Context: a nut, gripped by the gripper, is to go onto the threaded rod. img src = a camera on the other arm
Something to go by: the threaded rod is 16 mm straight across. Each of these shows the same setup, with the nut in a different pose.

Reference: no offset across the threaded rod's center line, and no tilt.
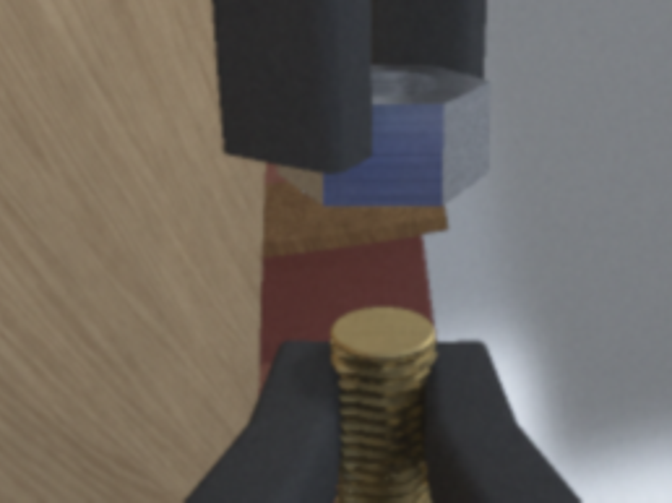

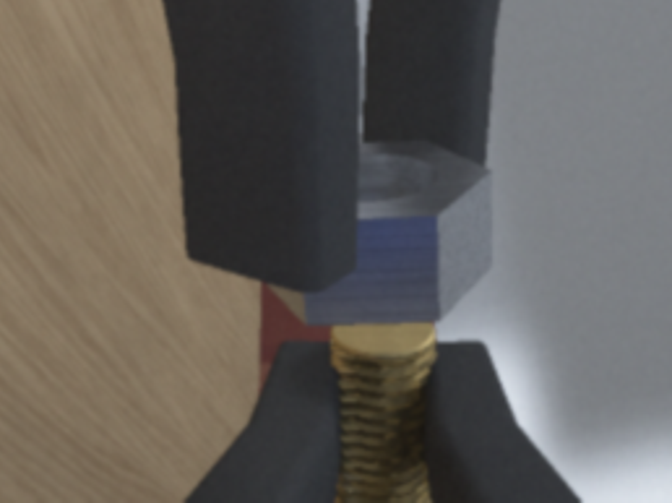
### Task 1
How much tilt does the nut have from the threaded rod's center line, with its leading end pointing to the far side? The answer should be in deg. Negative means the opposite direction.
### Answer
2.3
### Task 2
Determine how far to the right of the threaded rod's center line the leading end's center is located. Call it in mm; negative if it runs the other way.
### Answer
-1.2
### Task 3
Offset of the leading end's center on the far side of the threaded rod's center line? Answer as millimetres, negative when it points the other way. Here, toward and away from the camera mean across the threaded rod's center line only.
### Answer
-14.8

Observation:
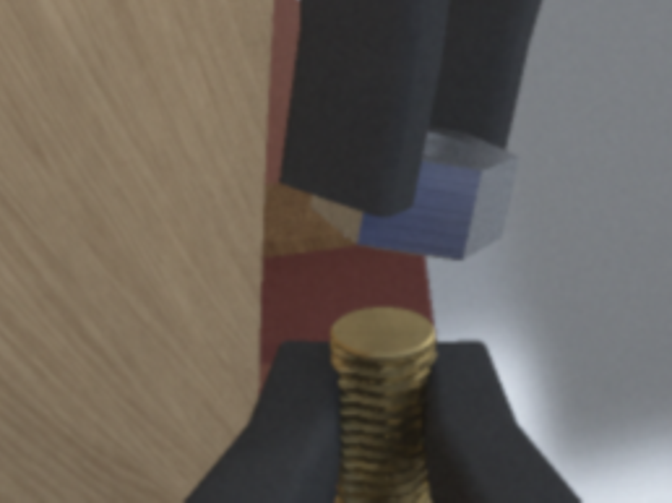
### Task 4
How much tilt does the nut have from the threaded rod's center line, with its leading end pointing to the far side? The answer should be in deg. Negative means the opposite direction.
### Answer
-3.7
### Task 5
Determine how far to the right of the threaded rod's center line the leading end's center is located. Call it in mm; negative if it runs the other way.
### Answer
3.4
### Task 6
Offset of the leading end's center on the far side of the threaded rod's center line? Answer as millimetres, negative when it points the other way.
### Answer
8.4

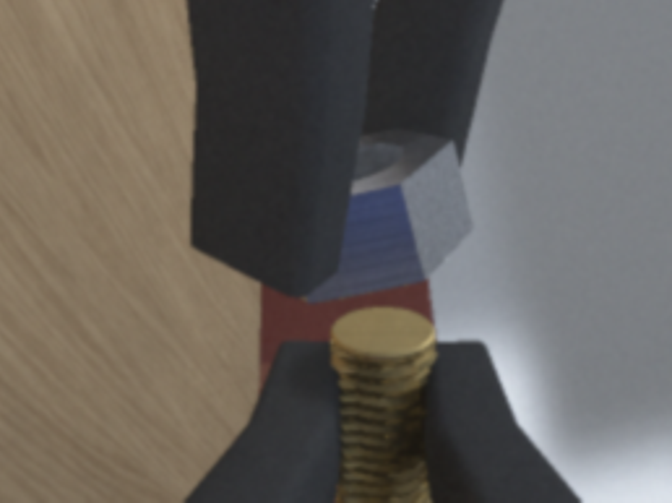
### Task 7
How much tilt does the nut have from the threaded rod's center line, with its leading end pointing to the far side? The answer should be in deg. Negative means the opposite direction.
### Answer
-0.2
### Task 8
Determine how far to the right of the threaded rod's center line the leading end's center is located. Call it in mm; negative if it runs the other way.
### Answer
-2.0
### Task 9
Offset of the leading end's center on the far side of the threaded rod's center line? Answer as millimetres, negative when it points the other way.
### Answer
-4.0

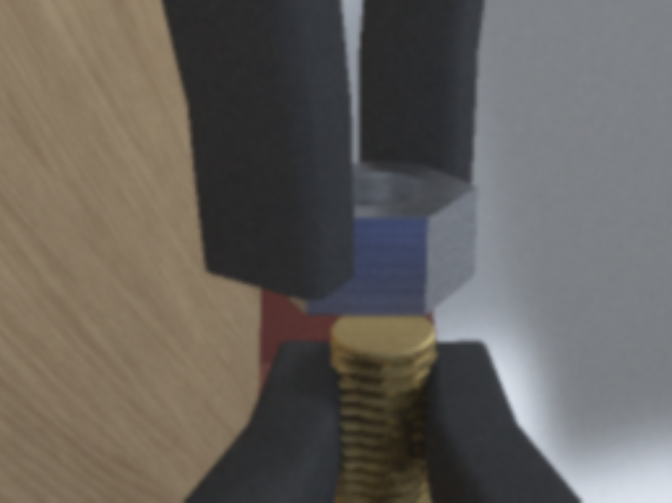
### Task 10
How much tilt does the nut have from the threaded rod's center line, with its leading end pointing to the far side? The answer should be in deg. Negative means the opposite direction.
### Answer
-2.4
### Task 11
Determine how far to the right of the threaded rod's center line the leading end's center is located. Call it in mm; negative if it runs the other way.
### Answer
-2.2
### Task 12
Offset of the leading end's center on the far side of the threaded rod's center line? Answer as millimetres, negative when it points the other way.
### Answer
-4.7

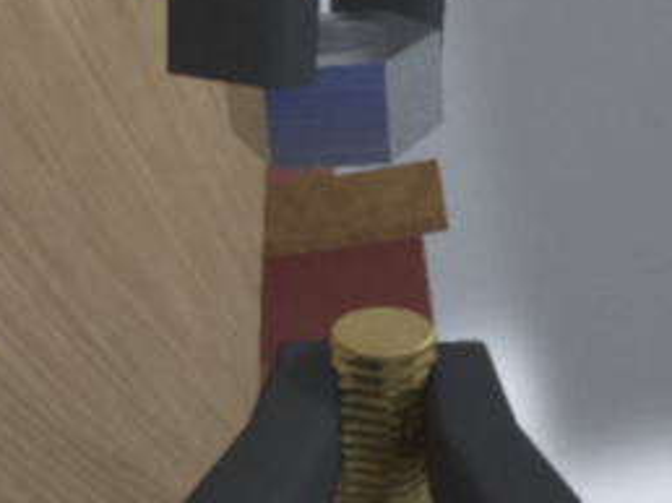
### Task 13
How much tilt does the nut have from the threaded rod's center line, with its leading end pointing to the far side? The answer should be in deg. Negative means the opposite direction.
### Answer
7.0
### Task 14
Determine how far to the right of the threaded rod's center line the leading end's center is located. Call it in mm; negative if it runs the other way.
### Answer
-6.4

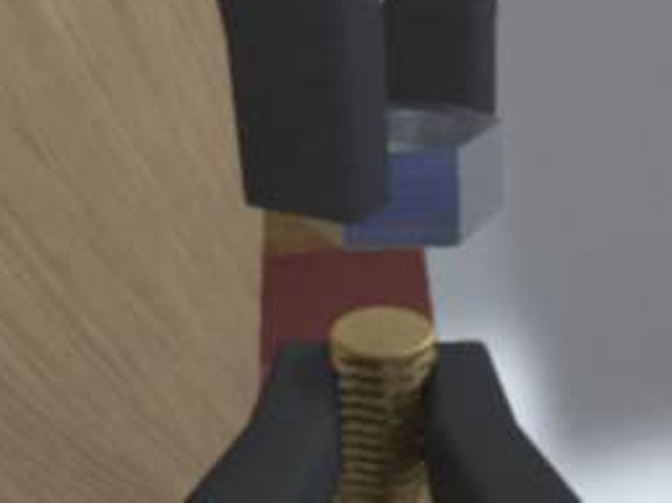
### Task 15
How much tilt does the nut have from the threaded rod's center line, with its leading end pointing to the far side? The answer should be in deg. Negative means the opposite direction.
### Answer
0.4
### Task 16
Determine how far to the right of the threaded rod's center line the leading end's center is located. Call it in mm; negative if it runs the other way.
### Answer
2.4
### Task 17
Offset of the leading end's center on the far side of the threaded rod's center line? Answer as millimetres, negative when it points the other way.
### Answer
1.3

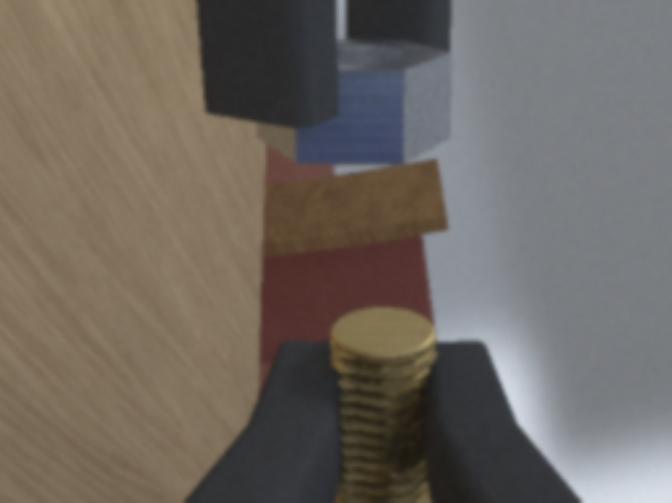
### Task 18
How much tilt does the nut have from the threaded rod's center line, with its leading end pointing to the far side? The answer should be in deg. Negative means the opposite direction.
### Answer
0.0
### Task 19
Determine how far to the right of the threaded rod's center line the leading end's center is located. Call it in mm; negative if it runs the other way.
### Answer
-4.3
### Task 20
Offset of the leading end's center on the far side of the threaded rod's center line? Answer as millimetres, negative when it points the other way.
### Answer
11.1
